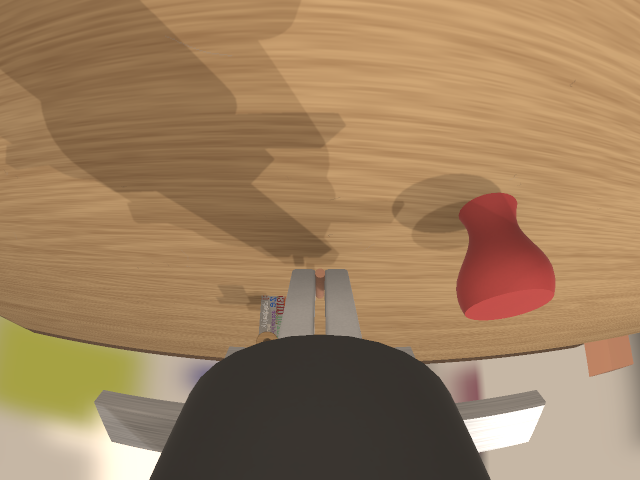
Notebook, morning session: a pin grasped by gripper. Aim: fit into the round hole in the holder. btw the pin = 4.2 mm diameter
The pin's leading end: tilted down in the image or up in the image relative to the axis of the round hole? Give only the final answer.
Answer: up
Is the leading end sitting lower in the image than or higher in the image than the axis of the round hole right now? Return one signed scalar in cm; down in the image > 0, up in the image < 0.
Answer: -1.9
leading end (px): [319, 294]
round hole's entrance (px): [267, 341]
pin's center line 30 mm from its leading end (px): [320, 273]
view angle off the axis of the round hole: 14°
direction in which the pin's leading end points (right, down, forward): [-0.01, 0.44, 0.90]
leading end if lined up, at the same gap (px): [260, 329]
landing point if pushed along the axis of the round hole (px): [317, 311]
